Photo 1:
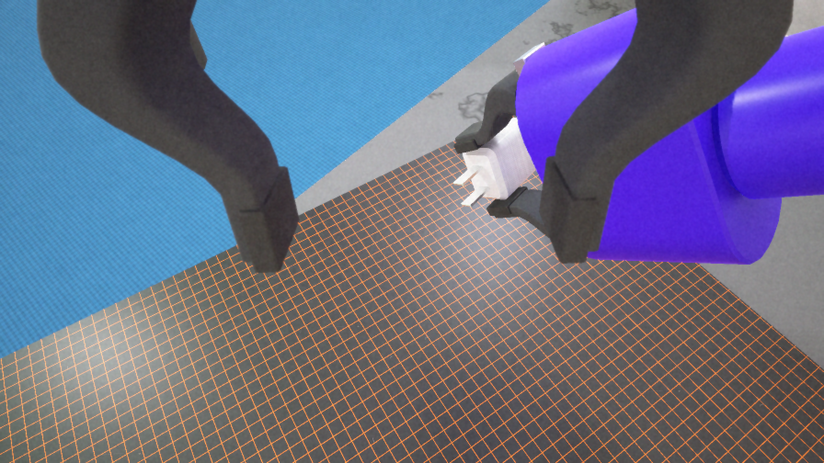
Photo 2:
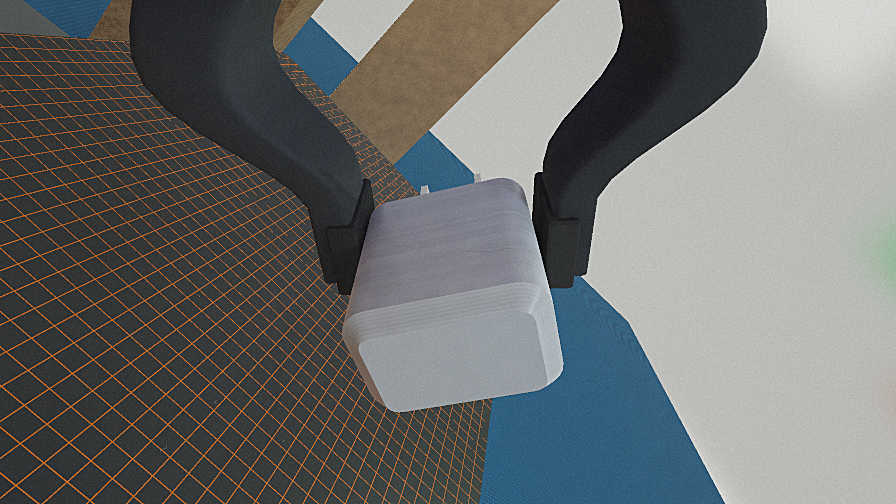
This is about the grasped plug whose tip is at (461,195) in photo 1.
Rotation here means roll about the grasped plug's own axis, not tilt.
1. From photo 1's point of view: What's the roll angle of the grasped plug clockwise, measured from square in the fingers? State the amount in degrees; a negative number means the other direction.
11.5
